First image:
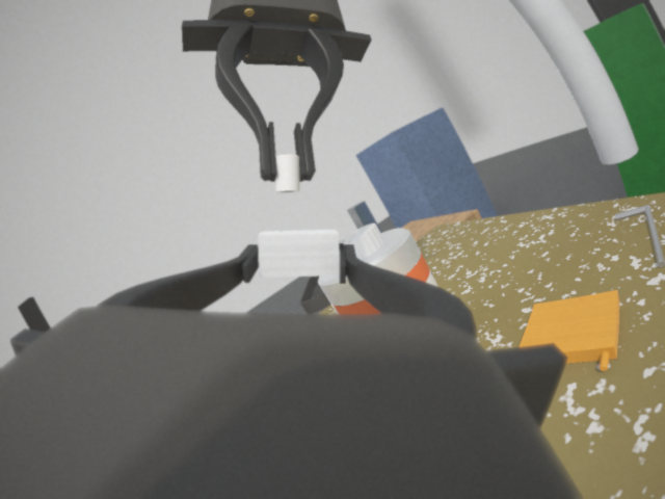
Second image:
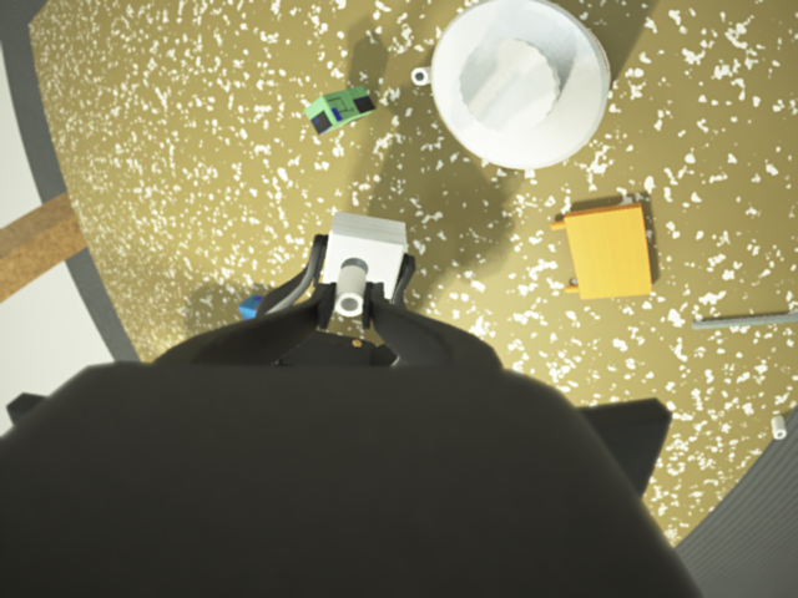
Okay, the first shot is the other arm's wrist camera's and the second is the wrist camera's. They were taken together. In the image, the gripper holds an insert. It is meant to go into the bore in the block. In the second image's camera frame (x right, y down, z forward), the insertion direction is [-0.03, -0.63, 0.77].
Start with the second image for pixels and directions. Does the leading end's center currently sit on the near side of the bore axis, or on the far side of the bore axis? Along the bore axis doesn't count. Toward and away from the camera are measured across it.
Near side

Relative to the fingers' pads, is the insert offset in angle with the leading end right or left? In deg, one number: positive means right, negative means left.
0
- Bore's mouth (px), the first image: [290, 230]
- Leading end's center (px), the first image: [287, 191]
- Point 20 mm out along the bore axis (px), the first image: [289, 179]
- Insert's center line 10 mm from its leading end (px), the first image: [287, 167]
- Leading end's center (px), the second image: [352, 277]
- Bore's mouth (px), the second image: [354, 269]
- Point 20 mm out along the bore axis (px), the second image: [351, 302]
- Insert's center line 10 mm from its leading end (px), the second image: [350, 295]
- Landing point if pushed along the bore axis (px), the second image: [354, 252]
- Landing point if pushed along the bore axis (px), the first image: [288, 230]
